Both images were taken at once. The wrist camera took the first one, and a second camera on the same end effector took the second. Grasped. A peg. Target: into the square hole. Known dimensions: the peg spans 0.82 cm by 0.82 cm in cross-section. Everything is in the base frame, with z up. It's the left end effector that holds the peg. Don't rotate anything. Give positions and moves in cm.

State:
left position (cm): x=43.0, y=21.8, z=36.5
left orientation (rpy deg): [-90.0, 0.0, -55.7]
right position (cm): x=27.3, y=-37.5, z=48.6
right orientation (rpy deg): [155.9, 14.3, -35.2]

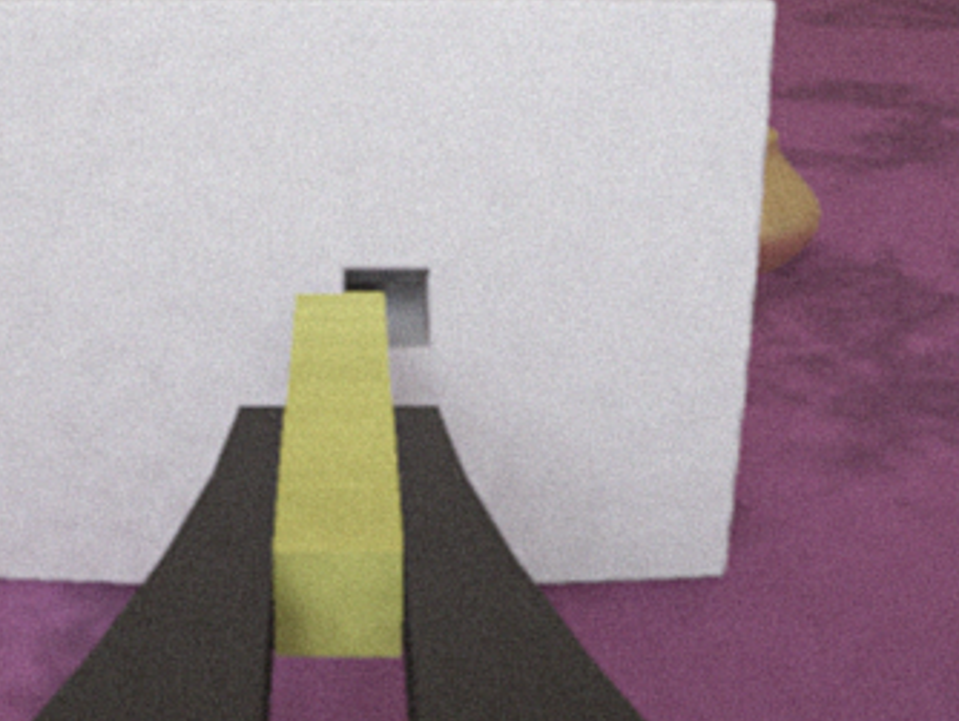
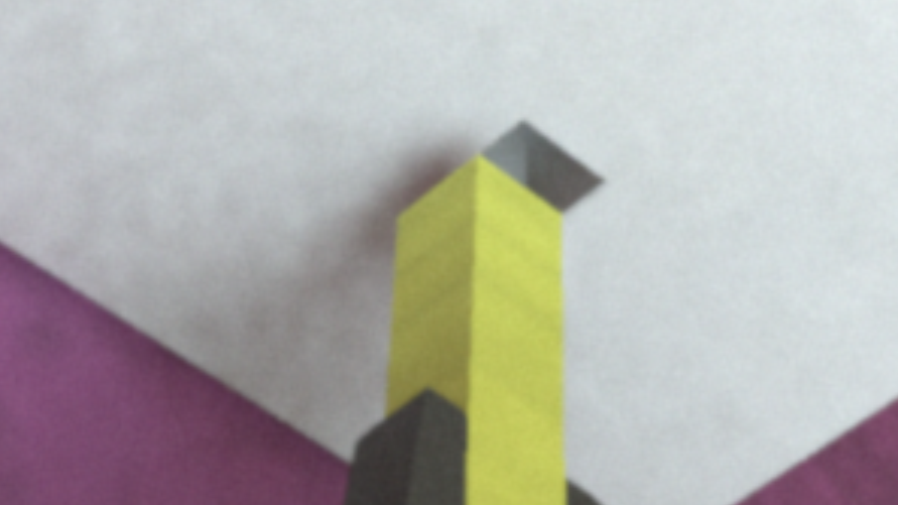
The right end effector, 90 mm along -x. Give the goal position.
x=18.3, y=-37.5, z=48.6
